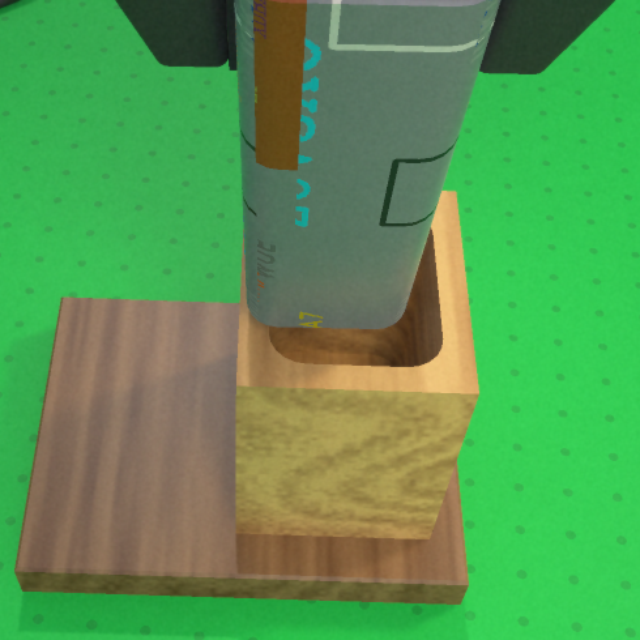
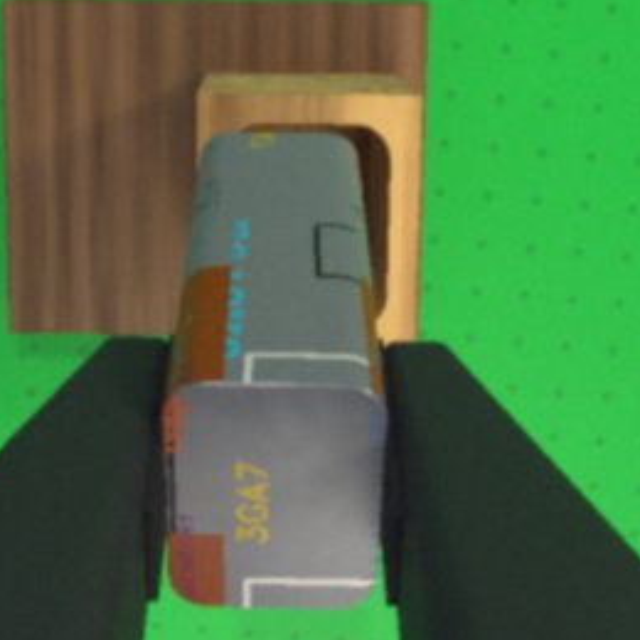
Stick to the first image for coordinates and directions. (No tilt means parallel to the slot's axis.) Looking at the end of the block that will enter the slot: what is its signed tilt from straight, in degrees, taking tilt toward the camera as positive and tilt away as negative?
-16.9°
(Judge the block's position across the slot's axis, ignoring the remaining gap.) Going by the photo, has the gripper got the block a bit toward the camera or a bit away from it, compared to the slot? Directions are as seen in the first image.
A bit away from the camera, 1 mm.
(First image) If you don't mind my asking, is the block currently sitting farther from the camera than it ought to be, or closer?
farther
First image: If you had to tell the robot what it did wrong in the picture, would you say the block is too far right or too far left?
I'd say it's too far left.
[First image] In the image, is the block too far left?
Yes
